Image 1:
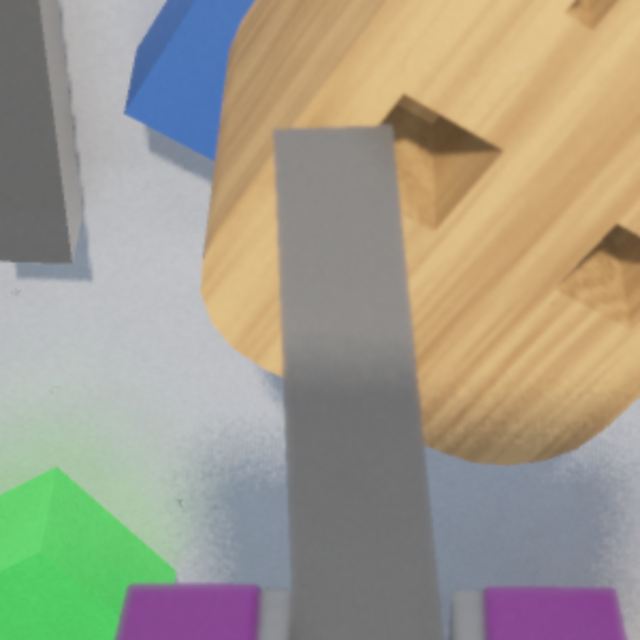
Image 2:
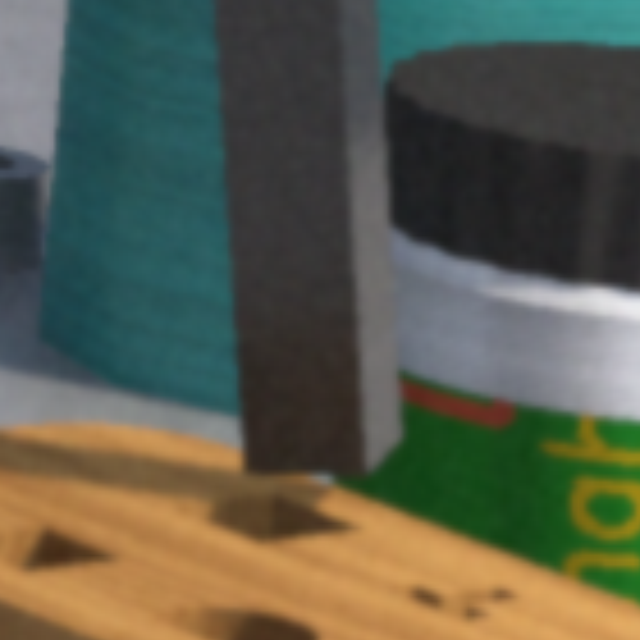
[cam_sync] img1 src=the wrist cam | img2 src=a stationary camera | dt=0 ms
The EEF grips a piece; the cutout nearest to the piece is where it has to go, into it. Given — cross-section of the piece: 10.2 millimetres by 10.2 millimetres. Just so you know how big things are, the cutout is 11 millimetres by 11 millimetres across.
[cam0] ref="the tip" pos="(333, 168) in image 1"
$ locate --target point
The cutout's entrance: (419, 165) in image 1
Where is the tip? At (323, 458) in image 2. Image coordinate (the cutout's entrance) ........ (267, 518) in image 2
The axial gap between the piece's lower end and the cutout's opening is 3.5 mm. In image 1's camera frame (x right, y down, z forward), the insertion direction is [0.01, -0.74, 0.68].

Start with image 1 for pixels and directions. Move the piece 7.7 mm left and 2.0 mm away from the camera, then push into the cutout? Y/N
No. That move goes the wrong way. Swing the piece's rear end 4° left and 8° toward the camera, pivoting on its tip. Twist it 33° clockwise, as seen from its rear end. Shift the piece 7.7 mm right and 2.0 mm away from the camera. Then push it straight in.

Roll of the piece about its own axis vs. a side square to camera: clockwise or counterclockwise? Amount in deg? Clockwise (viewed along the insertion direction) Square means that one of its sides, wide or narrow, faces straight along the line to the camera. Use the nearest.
Clockwise, 2°

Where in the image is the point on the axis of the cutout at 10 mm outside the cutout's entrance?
(420, 233)

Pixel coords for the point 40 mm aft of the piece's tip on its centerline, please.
(359, 547)

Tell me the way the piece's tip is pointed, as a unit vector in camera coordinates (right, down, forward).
[-0.06, -0.82, 0.56]

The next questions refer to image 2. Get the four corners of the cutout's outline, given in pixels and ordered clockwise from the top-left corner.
(169, 507), (274, 493), (364, 529), (259, 543)

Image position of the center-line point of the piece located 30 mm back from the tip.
(301, 90)

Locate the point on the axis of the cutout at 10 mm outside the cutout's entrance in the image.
(279, 395)

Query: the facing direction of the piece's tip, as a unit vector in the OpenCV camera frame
[0.05, 0.93, 0.37]

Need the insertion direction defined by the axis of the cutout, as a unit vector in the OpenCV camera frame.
[-0.10, 0.94, 0.34]

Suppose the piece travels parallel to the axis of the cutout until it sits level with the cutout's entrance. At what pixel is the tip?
(318, 500)

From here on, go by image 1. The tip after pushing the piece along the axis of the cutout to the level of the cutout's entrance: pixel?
(334, 145)
